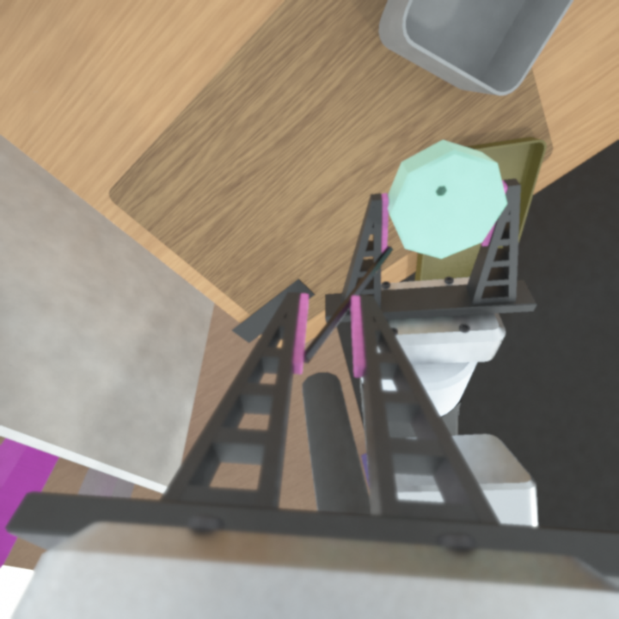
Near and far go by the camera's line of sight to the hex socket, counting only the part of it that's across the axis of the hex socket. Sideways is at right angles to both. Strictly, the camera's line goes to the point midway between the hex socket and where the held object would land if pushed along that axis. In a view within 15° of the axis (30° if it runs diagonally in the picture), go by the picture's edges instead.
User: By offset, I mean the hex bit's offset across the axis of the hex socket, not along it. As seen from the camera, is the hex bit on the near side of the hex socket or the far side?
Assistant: far
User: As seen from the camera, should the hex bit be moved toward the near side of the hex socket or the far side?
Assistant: near
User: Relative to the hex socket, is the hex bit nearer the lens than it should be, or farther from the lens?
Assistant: Farther
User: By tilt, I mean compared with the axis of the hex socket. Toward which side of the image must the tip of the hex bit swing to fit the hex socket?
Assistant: Left
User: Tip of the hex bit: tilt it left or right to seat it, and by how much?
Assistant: Left by 25°
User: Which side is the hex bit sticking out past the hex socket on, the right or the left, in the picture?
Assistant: left
